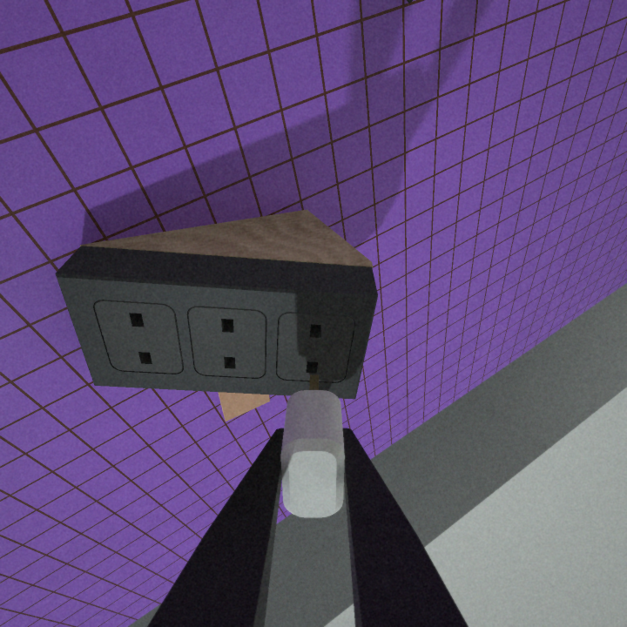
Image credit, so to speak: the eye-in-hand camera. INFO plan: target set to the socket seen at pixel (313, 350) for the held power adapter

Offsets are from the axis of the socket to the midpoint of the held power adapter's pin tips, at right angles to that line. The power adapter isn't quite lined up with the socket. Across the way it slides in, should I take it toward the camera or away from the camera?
toward

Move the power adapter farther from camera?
No

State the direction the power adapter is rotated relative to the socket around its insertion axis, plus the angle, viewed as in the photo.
counterclockwise, 5°

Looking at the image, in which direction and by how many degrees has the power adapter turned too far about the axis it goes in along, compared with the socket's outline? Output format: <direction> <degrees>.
counterclockwise 5

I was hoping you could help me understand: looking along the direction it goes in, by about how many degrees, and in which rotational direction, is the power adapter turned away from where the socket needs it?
5° counterclockwise

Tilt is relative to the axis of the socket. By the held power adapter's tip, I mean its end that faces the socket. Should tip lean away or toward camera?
toward

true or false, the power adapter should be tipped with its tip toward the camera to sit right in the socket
true

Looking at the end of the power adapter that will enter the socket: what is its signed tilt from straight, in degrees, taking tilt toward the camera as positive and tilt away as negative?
-13°
